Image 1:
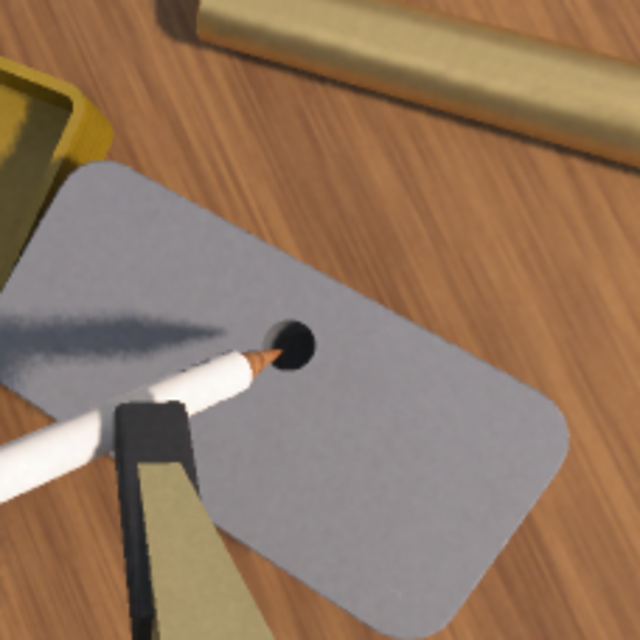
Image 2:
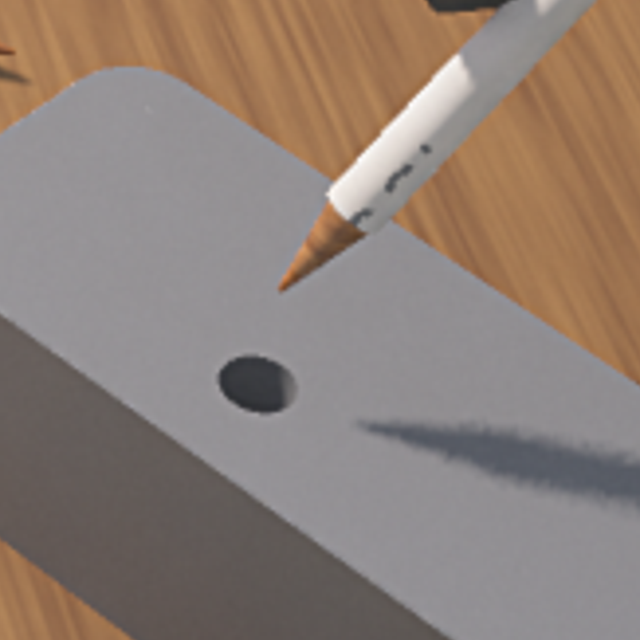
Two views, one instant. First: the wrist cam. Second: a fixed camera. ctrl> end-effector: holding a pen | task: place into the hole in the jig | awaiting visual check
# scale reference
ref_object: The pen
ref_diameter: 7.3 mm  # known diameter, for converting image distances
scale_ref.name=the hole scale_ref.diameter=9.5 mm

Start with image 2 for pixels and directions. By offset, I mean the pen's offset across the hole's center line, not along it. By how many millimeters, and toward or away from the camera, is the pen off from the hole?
2.3 mm away from the camera.

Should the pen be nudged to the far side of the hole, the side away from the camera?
No

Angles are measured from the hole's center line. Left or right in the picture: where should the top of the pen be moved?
Left

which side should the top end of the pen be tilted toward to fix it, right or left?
left

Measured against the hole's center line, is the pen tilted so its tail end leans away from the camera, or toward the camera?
away

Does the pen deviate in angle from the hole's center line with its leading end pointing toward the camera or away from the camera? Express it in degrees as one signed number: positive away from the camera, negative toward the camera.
-24
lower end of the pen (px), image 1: [279, 351]
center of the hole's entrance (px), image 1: [288, 345]
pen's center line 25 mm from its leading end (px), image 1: [186, 392]
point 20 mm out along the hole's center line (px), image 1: [273, 334]
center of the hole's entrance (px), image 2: [258, 384]
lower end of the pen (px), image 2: [279, 290]
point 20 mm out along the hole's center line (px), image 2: [289, 265]
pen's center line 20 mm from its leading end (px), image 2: [393, 169]
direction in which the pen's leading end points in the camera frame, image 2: [-0.58, 0.72, 0.38]
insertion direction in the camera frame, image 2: [-0.06, 0.73, 0.68]
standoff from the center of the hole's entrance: 13.6 mm
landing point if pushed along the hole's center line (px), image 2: [258, 370]
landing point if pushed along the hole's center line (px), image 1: [289, 357]
